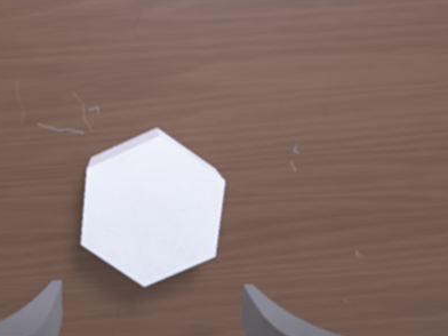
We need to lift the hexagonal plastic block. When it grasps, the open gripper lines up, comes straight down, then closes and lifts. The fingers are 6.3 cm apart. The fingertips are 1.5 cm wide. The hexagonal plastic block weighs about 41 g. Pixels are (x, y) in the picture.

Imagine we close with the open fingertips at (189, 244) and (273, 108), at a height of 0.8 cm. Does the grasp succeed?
No
